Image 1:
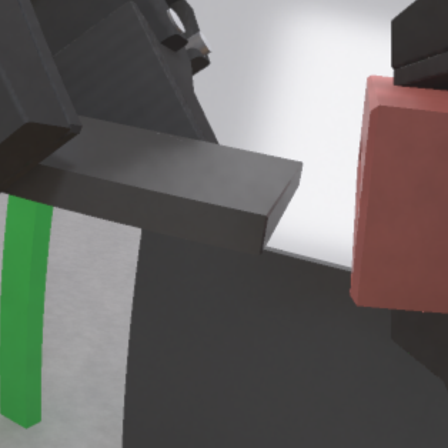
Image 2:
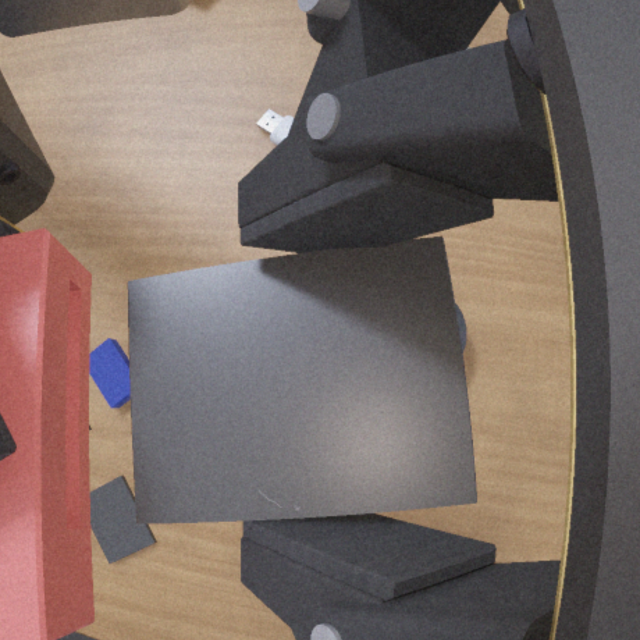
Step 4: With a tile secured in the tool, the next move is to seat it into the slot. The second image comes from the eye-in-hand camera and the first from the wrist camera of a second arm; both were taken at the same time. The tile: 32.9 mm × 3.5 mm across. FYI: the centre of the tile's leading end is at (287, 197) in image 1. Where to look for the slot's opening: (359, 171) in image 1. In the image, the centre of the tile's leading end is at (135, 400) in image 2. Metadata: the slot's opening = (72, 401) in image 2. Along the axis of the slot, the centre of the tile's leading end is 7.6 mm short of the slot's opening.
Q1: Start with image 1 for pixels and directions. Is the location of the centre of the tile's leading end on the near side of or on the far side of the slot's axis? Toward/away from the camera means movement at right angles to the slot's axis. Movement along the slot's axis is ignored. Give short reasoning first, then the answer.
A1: Image 1: leading end at (287, 197), slot at (359, 171)
Image 2: leading end at (135, 400), slot at (72, 401)
Let g be the gap along the axis, d the offset away from image 1's camera, and s the offset downward in image 1
s ≈ 3.7 mm
In image 1 it looks 7.6 mm out along the axis: 1.0 g + 0.01 d = 7.6
In image 2 it looks 0.5 mm across the axis (down is positive): 1.0 d - 0.02 s = 0.5
Solving: g = 7.6 mm, d = 0.6 mm
Final answer: Far side

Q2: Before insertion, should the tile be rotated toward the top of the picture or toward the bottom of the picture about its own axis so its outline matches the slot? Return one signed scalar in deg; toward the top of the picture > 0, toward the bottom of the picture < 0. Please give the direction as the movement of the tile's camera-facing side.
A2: -3

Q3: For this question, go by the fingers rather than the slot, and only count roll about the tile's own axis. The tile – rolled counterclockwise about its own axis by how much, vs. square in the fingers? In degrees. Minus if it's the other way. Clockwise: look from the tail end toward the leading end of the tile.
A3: -9

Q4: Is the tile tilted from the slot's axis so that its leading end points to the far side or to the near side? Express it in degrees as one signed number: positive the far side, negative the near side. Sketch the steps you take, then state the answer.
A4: If it were straight, the tile would be seen about 96° from end-on
It's seen about 94° from end-on
Its tail end leans 96 - 94 = 2° to the near side, so its leading end points to the far side
Final answer: 2
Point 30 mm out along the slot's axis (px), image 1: (102, 144)
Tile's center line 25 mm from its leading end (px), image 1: (83, 153)
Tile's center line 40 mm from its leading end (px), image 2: (442, 368)
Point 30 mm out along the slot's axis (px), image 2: (301, 382)
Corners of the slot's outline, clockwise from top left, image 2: (69, 279), (81, 289), (80, 528), (67, 529)
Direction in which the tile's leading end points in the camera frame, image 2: [-0.96, 0.10, 0.26]
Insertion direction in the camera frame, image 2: [-0.98, 0.08, 0.16]
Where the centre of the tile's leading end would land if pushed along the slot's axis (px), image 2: (84, 404)
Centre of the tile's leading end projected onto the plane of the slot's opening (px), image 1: (355, 204)

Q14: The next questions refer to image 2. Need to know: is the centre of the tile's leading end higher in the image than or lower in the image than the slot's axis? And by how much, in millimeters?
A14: Lower, 0.5 mm
